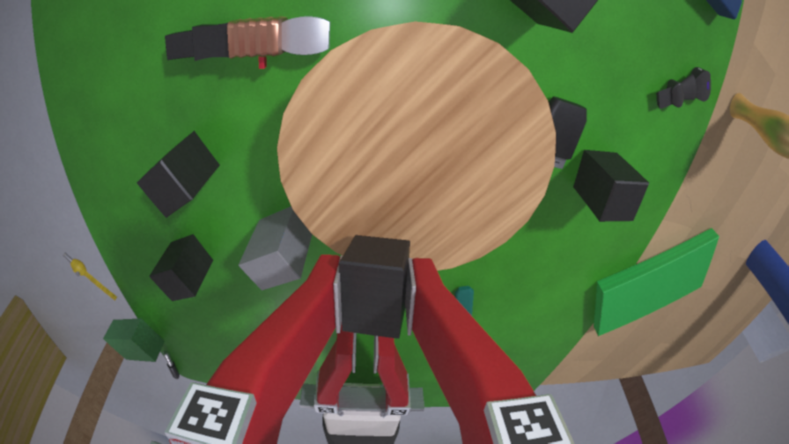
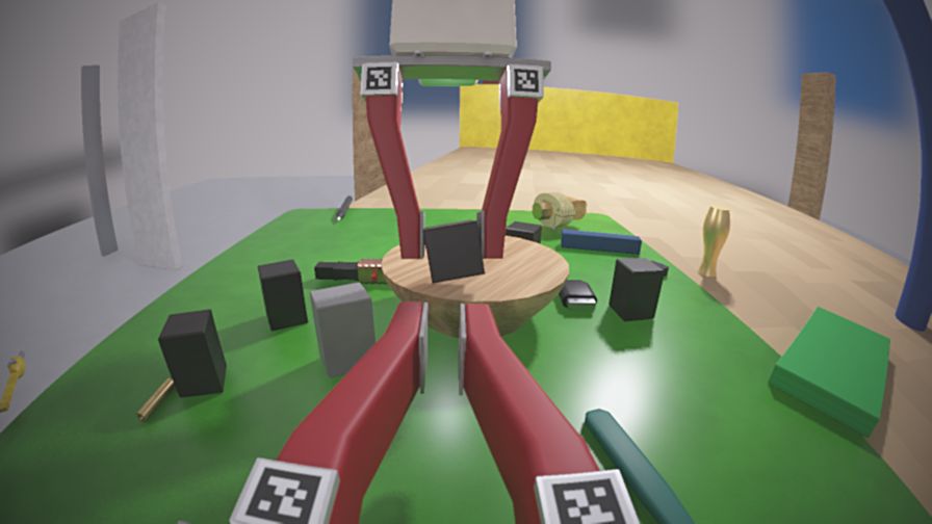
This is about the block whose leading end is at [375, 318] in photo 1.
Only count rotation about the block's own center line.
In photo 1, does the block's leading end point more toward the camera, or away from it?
away

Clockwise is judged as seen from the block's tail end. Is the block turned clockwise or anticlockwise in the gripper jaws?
clockwise

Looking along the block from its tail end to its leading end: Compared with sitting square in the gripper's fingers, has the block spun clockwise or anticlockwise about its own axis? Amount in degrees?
clockwise, 10°
